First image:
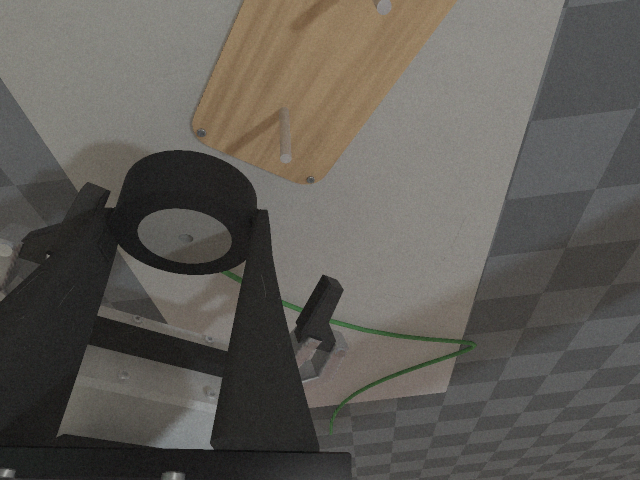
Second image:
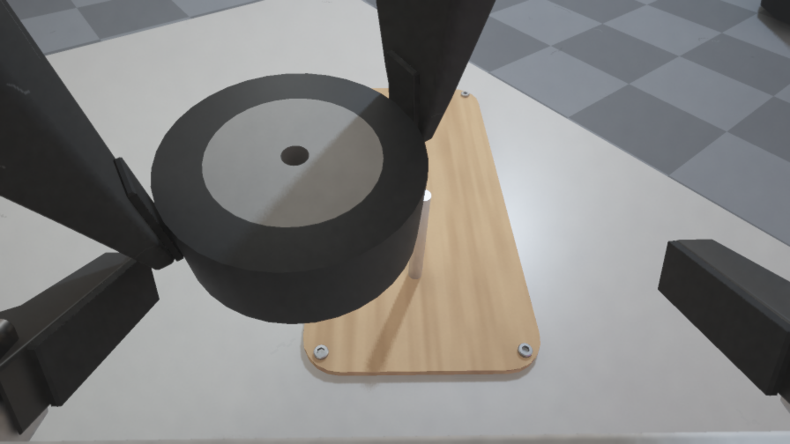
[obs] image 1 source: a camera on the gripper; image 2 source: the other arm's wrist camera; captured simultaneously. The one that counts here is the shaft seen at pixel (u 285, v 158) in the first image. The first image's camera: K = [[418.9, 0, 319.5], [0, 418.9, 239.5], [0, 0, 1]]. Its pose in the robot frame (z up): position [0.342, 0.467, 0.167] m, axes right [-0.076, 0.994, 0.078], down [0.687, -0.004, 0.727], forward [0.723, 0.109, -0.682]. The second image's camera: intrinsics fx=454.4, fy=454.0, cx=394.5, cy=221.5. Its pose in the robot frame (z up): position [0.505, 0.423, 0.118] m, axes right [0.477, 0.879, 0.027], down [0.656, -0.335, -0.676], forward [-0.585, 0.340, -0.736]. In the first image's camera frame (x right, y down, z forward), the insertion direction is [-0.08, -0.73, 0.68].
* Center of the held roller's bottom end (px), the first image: (193, 197)
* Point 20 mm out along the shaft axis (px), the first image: (287, 193)
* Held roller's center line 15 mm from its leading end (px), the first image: (187, 230)
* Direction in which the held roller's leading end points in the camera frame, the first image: [-0.05, -0.80, 0.60]
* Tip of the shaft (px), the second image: (422, 195)
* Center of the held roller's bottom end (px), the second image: (305, 219)
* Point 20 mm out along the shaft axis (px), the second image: (429, 131)
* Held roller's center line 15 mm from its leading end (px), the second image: (296, 168)
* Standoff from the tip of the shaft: 14.0 mm
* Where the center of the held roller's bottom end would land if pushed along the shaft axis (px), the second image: (312, 262)
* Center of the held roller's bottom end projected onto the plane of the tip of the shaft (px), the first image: (197, 173)
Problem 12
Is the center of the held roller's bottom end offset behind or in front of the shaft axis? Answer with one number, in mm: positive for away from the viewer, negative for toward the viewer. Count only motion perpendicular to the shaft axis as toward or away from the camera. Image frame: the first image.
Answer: 11.4
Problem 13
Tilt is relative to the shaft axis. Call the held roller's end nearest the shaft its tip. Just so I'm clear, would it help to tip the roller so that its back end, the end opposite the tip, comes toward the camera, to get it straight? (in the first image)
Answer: Yes
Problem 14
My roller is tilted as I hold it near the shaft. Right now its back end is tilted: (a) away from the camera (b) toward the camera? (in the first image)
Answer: a
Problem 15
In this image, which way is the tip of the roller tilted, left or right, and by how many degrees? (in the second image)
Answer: Left, 1.8 degrees
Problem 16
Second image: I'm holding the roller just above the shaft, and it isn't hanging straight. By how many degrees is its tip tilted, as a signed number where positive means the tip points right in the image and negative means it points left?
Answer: -1.8°
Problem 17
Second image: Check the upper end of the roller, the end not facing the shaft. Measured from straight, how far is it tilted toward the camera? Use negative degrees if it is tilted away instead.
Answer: 6.2°
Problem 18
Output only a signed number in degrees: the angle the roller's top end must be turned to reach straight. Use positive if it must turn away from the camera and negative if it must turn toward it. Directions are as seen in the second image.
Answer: 6.2
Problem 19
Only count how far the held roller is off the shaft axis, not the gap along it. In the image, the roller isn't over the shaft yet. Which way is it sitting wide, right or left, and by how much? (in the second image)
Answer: Left, 26.6 mm
